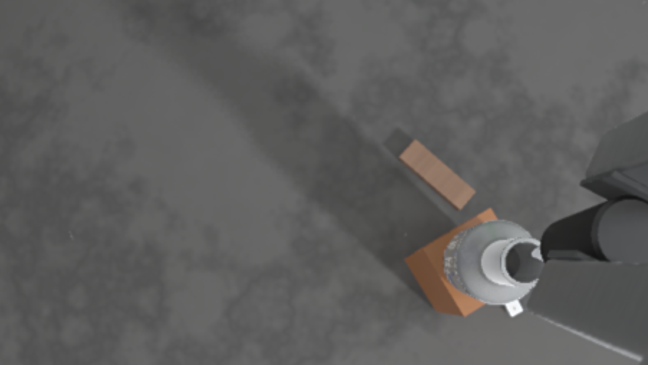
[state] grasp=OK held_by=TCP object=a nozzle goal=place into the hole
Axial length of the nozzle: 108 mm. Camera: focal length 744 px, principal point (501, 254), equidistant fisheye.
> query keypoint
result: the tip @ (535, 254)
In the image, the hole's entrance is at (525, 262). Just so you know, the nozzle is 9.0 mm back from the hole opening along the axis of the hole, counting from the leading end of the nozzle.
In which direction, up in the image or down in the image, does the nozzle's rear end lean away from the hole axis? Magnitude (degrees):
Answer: Up, 1 degree
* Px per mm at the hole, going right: 2.9
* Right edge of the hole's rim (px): (545, 262)
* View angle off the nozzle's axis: 10 degrees

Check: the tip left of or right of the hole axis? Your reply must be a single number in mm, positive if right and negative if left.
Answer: 1.5

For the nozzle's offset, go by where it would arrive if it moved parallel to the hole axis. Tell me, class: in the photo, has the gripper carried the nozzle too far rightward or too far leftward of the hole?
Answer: It has carried it too far rightward.
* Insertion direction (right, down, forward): [-0.15, 0.01, 0.99]
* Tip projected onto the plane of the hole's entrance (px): (529, 254)

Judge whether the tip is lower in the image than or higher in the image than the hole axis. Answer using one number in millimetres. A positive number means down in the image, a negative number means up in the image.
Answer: -2.8

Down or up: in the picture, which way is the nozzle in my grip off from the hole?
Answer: up
